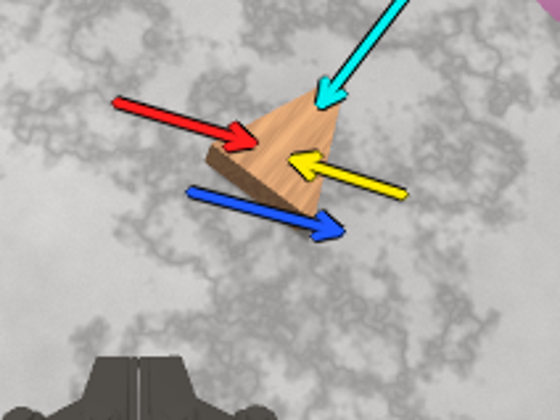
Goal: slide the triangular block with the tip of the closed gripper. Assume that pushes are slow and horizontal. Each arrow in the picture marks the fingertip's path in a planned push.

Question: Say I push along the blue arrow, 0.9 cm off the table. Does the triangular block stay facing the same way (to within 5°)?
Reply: No.

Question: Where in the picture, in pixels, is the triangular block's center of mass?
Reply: [283, 153]

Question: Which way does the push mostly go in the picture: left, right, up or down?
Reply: right

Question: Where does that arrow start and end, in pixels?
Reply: From [191, 192] to [338, 231]
